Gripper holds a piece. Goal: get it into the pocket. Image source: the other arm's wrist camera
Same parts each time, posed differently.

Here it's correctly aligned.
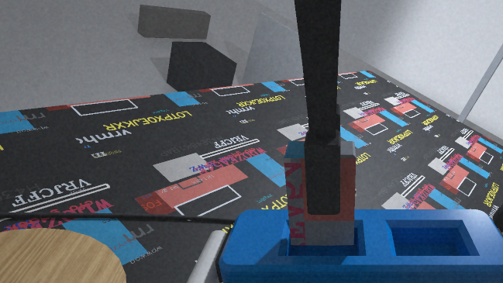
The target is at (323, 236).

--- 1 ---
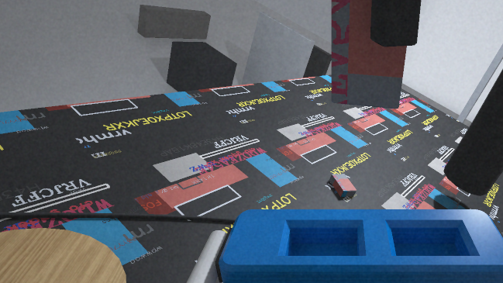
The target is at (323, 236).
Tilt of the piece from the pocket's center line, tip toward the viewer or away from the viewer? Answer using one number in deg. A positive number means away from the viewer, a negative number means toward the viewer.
10
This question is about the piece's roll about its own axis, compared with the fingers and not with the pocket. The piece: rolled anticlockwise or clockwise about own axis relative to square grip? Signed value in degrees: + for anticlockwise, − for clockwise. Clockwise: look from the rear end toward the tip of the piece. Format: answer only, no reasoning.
-23
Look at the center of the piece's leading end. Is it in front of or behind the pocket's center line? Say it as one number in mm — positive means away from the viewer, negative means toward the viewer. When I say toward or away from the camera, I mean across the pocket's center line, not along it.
13.6
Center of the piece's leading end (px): (366, 99)
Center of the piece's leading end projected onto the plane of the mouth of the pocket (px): (362, 212)

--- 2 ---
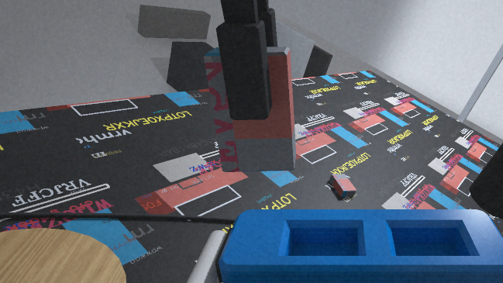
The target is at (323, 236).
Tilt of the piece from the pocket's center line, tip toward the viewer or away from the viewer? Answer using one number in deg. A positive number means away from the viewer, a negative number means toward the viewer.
-2
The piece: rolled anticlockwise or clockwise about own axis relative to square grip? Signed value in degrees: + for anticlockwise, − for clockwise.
0
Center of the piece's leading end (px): (261, 164)
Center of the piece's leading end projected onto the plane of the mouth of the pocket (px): (269, 236)

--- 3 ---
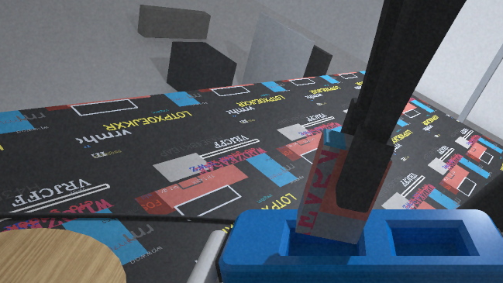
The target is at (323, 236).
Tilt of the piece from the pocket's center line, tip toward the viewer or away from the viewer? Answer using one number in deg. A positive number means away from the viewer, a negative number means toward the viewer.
1
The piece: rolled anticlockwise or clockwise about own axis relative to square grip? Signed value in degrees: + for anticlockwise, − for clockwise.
0
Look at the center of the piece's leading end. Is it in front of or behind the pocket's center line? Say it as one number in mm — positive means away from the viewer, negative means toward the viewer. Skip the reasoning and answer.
-0.3
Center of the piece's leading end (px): (325, 229)
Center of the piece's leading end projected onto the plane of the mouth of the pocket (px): (325, 236)

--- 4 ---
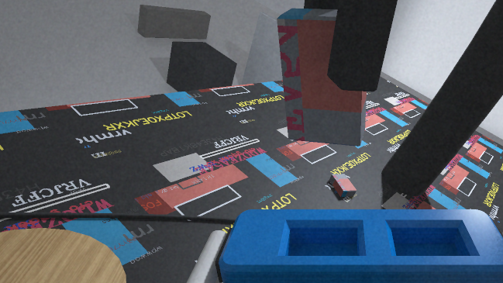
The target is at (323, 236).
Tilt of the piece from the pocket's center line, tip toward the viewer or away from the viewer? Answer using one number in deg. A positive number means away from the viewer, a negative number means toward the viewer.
4
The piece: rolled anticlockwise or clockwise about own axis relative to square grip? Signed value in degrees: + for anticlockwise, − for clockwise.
-31
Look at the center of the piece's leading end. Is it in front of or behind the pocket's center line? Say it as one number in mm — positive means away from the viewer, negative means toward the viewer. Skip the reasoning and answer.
-0.1
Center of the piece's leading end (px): (327, 135)
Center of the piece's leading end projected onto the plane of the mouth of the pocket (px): (329, 236)

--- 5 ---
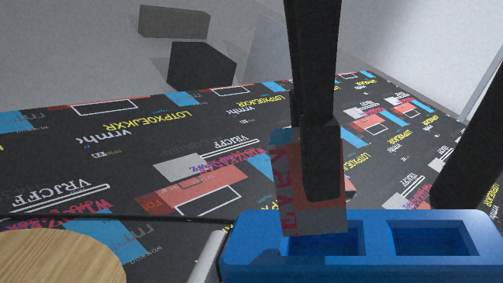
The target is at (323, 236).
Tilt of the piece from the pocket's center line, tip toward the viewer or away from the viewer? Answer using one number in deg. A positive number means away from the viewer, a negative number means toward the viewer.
-1
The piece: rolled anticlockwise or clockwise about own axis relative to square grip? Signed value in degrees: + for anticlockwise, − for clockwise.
-11
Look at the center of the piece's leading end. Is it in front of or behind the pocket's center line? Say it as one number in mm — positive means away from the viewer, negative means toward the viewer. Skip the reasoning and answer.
-0.7
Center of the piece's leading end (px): (315, 225)
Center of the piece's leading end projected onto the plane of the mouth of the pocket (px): (316, 238)

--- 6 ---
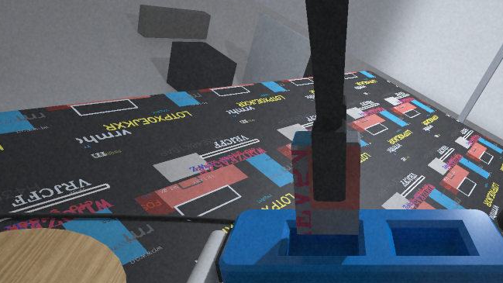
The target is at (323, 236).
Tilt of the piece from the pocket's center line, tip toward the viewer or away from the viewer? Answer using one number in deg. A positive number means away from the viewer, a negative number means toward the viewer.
-2
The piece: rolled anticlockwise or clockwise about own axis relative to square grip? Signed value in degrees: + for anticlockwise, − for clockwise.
0
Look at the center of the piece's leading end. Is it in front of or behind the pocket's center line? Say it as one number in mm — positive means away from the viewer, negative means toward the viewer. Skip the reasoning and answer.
3.0
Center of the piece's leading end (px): (328, 226)
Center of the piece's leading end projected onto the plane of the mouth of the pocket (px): (328, 230)

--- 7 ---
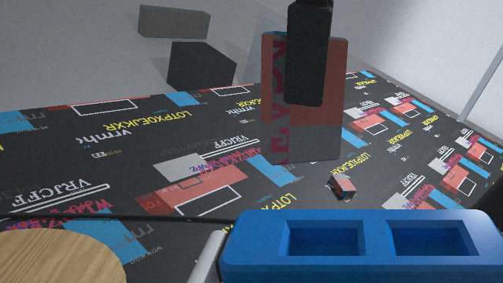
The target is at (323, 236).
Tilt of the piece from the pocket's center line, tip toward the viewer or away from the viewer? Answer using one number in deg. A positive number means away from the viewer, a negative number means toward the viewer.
-12
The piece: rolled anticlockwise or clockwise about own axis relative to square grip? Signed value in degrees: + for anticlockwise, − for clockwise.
27
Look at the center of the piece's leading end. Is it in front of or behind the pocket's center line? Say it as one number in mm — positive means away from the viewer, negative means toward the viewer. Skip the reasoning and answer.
-3.4
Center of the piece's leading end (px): (299, 158)
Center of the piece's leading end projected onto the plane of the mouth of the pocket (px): (305, 244)
